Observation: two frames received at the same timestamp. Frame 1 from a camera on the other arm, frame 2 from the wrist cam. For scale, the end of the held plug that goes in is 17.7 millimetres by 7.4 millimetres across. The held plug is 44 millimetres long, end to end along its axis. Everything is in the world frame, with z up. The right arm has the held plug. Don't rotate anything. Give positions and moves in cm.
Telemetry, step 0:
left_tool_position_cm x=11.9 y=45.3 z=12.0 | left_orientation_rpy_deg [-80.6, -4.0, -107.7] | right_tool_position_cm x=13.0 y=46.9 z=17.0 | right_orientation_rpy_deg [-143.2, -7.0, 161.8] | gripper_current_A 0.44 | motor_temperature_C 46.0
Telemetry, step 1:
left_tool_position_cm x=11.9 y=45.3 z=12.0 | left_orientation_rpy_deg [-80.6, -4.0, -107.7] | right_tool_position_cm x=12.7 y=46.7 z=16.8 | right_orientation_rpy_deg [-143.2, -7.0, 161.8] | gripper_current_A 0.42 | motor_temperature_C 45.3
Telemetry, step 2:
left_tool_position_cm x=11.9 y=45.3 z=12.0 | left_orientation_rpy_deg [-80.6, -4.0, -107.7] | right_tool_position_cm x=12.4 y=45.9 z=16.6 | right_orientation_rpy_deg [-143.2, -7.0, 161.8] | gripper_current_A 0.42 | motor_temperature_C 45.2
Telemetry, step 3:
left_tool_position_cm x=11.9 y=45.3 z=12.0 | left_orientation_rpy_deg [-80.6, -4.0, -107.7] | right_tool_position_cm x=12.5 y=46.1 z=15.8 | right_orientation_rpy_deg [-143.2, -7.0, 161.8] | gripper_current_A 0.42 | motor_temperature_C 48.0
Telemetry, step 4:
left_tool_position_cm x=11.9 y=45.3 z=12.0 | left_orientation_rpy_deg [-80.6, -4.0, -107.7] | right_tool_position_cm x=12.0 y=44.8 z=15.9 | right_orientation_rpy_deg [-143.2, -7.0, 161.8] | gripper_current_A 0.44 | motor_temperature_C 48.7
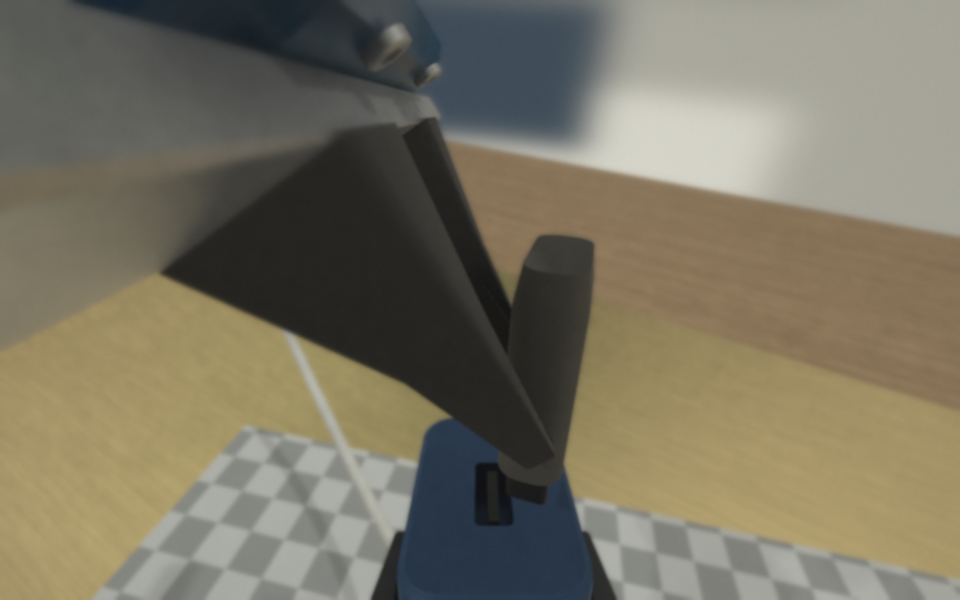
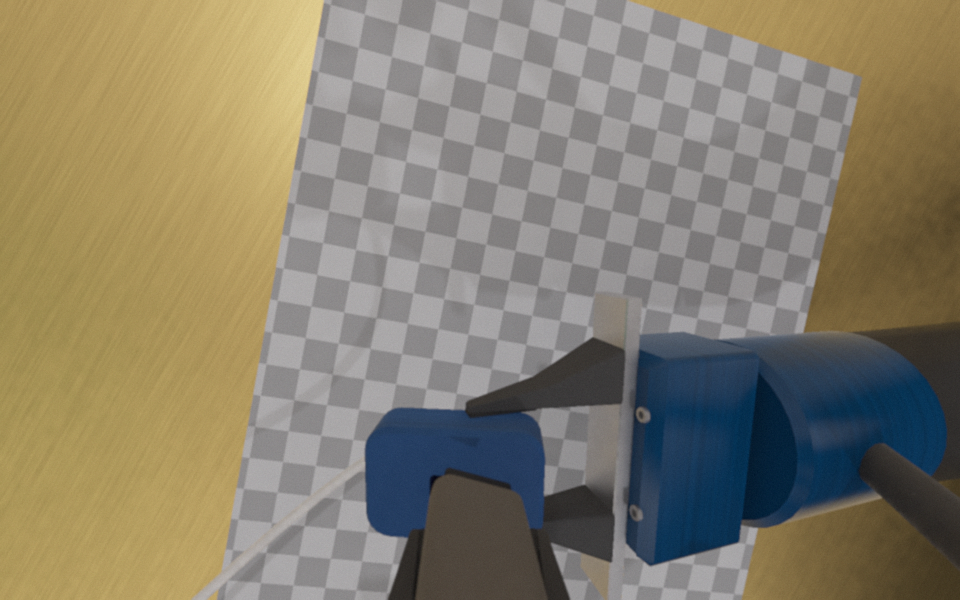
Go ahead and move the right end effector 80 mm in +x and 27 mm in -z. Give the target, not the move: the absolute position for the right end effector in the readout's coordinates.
x=20.0 y=44.8 z=13.2

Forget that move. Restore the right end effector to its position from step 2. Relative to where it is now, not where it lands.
x=0.4 y=1.1 z=0.7
